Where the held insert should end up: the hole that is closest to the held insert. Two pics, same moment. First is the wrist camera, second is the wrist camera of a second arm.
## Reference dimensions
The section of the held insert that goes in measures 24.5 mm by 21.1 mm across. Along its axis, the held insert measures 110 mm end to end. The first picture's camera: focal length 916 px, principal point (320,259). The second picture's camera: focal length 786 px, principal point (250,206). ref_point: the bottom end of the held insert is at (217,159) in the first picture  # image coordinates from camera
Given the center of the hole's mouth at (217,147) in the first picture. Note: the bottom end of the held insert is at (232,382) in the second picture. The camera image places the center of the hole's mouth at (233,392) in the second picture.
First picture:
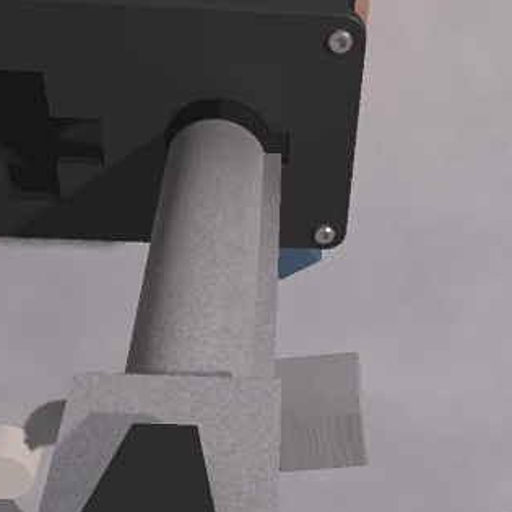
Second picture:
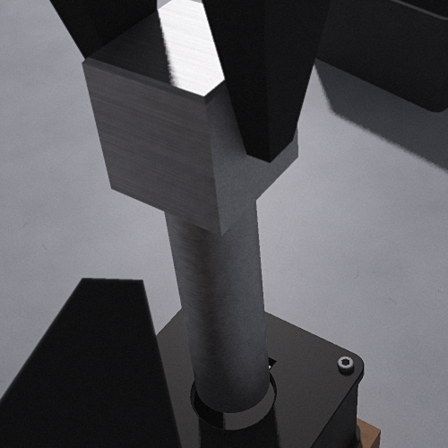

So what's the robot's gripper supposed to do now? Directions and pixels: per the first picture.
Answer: It's lined up and straight, so push it straight in.
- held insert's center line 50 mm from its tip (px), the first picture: (197,319)
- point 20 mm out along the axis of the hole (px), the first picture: (210,201)
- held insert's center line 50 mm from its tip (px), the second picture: (217,258)
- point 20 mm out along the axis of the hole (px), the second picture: (227,348)
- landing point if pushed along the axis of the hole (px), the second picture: (234,391)
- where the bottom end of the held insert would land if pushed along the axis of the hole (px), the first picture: (218,148)

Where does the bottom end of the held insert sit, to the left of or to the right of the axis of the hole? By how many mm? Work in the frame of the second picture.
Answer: right, 0.2 mm
